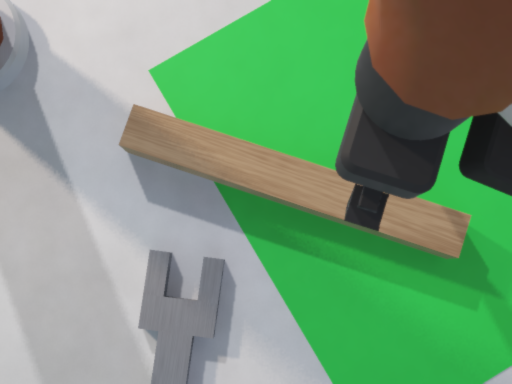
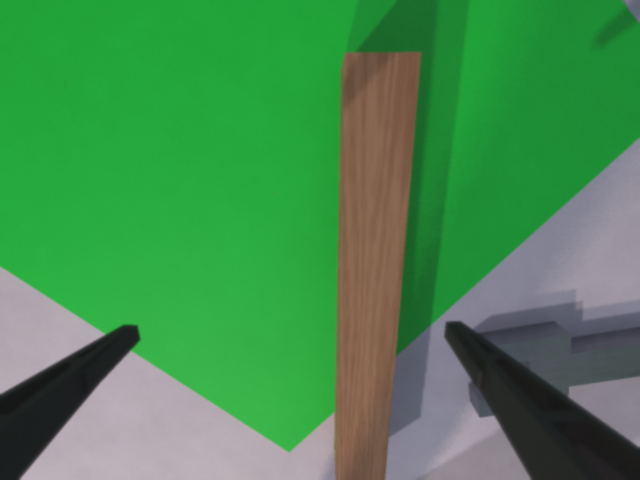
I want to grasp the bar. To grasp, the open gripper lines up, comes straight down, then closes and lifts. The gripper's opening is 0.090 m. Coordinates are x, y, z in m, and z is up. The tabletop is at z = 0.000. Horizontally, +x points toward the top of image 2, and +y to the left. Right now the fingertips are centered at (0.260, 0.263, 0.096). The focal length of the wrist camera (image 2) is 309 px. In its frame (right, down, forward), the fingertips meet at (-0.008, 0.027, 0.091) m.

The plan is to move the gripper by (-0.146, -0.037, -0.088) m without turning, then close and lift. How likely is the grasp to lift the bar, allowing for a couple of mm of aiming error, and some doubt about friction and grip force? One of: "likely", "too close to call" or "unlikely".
likely
